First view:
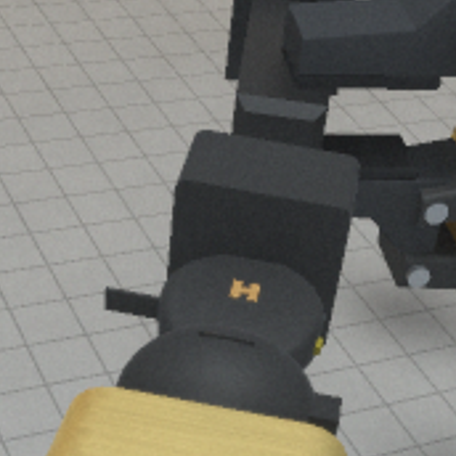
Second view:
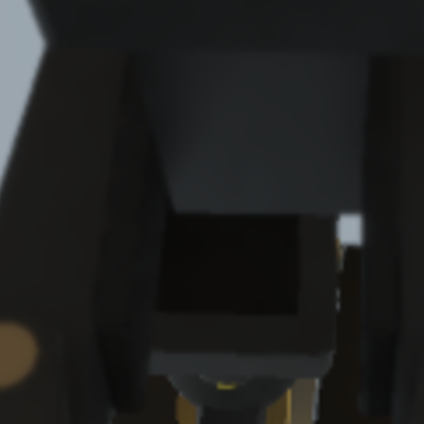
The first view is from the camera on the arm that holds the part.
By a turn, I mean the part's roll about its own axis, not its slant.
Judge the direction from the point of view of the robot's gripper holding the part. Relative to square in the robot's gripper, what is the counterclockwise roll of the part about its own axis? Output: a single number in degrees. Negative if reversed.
-5
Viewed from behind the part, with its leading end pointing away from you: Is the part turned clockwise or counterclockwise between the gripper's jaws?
clockwise
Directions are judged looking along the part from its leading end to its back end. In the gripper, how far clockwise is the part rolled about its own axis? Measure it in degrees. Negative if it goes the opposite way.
-5
